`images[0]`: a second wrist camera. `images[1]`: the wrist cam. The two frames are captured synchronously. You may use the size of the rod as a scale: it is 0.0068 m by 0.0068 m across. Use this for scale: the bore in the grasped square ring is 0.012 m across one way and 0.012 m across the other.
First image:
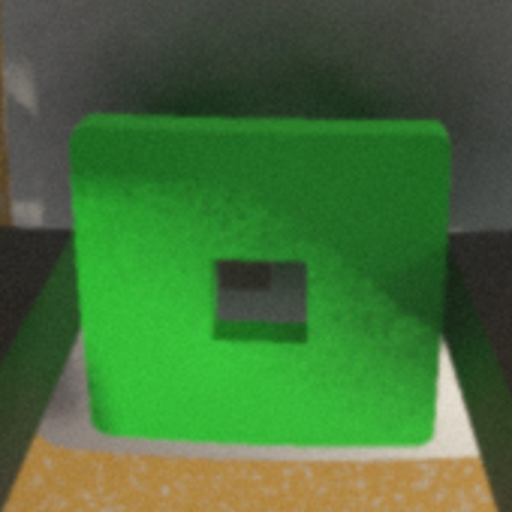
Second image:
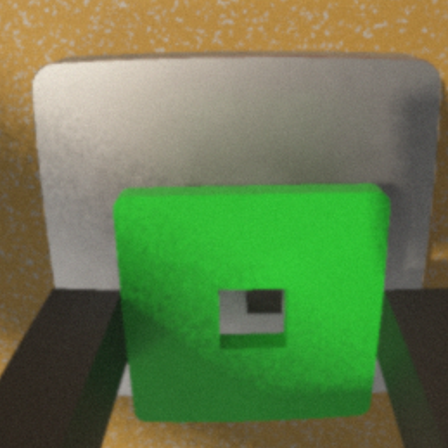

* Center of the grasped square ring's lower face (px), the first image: (262, 282)
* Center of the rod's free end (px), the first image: (245, 267)
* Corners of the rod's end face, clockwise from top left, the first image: (219, 244), (270, 245), (271, 290), (220, 289)
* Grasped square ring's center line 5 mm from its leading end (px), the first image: (259, 300)
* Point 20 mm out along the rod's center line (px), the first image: (234, 339)
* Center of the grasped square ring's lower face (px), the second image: (251, 305)
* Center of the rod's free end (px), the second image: (264, 298)
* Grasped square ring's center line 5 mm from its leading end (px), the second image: (253, 318)
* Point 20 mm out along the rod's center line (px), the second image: (269, 357)
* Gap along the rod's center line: 3 mm
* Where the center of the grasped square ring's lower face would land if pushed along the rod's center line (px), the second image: (251, 296)
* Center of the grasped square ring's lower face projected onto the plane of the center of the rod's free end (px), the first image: (263, 271)
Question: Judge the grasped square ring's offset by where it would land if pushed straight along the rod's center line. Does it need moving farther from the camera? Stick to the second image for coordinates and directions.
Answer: Yes.
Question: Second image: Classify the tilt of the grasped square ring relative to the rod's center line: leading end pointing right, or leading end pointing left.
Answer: Left
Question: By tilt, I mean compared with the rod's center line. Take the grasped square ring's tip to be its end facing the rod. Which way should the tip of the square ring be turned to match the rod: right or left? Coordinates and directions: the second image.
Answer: Right
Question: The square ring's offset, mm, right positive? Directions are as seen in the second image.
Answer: -2 mm
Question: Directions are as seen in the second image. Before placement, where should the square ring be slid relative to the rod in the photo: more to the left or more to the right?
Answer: It should be slid more to the right.
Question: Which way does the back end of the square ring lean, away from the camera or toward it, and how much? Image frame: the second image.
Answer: Toward the camera, 2 degrees.
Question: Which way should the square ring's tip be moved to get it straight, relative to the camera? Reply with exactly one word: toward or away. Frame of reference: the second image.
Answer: toward
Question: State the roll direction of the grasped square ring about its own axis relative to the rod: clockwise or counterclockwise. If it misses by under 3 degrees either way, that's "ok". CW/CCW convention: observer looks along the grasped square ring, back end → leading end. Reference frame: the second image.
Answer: ok
